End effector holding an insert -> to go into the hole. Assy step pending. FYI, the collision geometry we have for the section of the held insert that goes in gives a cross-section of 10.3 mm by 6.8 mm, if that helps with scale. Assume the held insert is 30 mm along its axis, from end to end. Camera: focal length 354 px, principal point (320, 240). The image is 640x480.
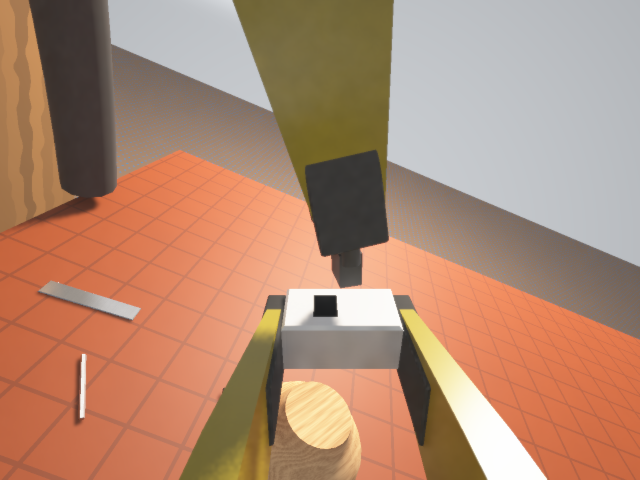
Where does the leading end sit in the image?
(346, 278)
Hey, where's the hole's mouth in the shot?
(325, 305)
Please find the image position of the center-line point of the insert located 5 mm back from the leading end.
(346, 264)
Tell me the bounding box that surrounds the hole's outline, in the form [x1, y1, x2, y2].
[313, 295, 337, 316]
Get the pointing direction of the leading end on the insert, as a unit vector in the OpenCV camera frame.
[0.04, 0.90, 0.44]
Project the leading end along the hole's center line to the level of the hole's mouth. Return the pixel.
(345, 297)
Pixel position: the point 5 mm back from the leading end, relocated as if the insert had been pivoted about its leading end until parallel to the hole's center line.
(346, 264)
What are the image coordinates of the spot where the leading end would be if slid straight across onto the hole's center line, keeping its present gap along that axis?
(325, 285)
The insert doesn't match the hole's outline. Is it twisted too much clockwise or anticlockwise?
anticlockwise
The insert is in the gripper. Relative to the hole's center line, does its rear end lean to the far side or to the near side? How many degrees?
1° to the far side
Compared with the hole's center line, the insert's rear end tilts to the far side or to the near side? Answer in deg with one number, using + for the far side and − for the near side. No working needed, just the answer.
1
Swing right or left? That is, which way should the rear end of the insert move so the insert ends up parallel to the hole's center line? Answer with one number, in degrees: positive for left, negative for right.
-2
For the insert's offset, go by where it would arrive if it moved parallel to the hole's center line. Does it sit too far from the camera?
Yes.
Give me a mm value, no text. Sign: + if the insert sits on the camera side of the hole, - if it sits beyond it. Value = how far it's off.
-4.4
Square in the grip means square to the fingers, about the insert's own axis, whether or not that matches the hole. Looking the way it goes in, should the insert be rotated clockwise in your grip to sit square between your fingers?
Yes
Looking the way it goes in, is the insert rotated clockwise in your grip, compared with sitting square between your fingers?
No
